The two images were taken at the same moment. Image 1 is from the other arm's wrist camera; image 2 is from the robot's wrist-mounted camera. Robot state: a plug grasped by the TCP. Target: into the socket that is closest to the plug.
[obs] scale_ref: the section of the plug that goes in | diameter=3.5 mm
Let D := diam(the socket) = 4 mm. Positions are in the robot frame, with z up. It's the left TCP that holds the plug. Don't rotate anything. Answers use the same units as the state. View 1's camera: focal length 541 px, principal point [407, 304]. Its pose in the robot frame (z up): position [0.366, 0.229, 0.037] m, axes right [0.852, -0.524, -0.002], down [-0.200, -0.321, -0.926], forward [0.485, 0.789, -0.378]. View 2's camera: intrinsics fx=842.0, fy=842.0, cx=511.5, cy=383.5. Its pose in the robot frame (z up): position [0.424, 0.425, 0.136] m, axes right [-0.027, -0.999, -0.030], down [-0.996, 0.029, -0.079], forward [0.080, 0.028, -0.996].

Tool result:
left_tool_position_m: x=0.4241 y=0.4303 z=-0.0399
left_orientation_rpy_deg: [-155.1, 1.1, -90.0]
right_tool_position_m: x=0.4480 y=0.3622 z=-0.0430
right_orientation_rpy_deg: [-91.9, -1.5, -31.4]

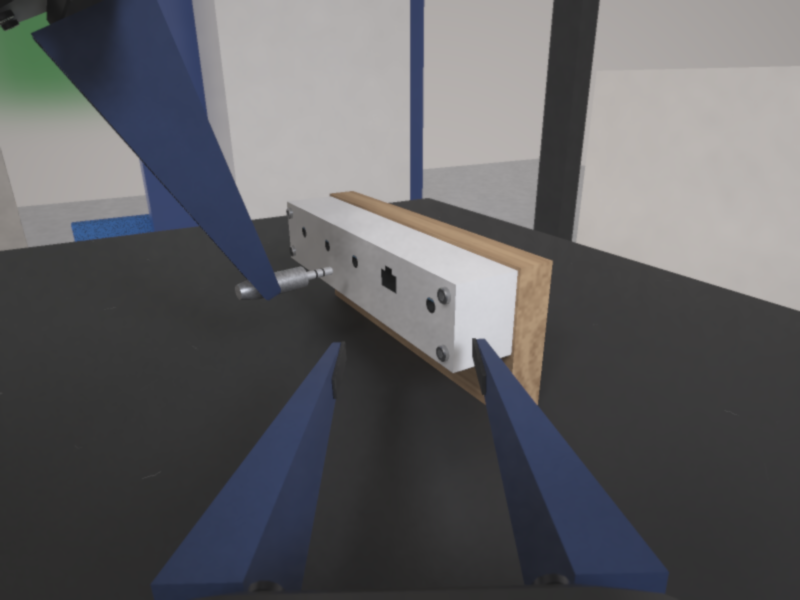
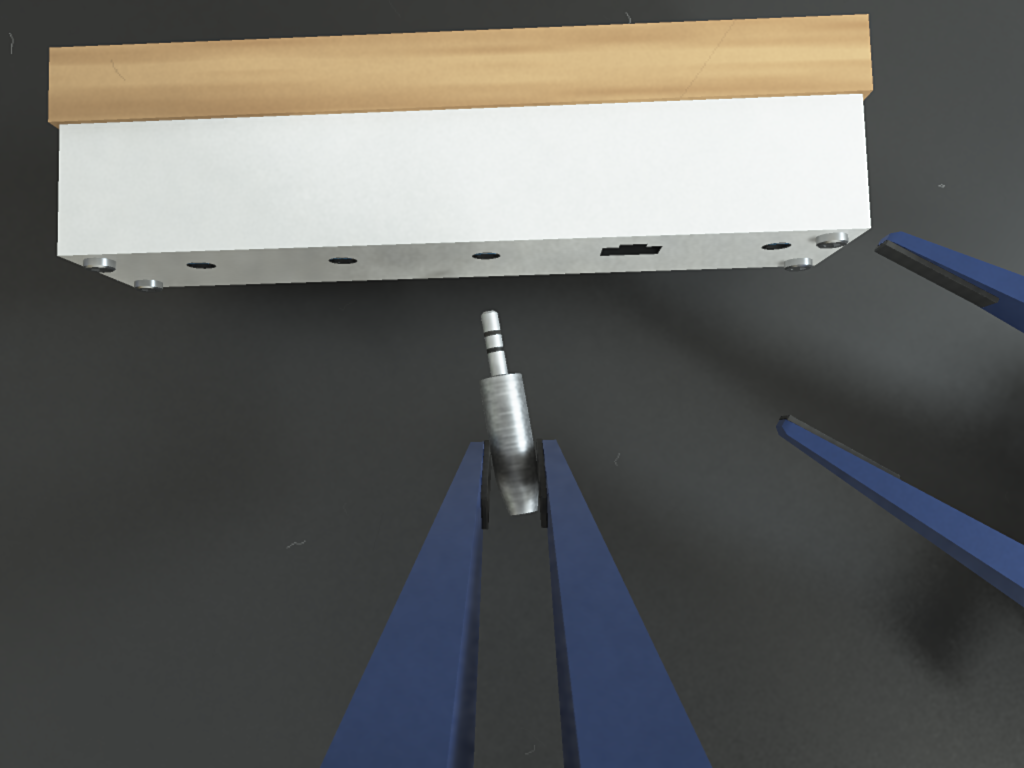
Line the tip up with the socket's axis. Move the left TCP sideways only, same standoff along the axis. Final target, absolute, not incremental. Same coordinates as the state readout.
x=0.4241 y=0.4304 z=-0.0379

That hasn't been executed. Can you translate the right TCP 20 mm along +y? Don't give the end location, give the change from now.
x=0.0000 y=0.0200 z=0.0000

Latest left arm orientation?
[-155.1, 1.1, -90.0]
